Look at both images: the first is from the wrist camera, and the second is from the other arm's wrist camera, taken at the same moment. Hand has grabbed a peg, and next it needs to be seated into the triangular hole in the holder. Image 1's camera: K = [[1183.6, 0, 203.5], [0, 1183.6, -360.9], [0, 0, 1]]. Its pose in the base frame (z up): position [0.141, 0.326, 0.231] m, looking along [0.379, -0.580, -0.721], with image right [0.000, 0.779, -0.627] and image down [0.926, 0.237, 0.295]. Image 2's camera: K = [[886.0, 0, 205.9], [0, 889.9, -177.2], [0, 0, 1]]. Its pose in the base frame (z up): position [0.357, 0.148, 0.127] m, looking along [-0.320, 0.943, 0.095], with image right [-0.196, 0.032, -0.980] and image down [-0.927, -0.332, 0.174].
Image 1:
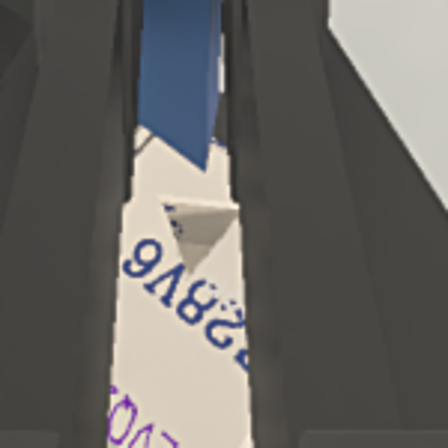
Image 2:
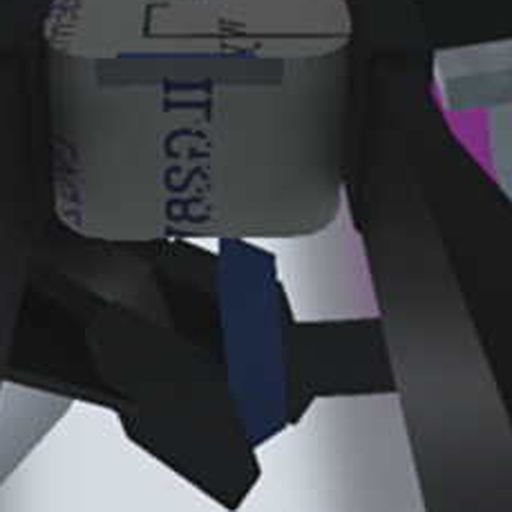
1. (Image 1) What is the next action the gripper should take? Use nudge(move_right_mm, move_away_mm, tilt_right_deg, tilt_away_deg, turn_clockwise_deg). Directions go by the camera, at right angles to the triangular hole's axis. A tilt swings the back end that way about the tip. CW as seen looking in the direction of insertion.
nudge(-1.2, 2.0, -8, 2, 32)
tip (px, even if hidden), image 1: (188, 135)
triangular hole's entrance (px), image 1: (197, 225)
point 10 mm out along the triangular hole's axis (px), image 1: (187, 178)
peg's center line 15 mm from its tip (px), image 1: (188, 52)
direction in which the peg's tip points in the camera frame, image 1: [-0.01, 0.85, 0.52]
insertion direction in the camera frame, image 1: [0.12, 0.85, 0.51]
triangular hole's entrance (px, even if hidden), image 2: (241, 151)
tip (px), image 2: (236, 252)
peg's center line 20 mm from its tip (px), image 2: (245, 336)
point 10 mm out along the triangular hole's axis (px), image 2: (240, 207)
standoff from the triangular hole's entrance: 21.0 mm
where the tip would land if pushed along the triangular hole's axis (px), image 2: (238, 140)
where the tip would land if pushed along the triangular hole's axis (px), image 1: (209, 237)
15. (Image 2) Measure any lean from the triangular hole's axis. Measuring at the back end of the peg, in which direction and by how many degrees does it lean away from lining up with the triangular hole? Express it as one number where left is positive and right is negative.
-5°
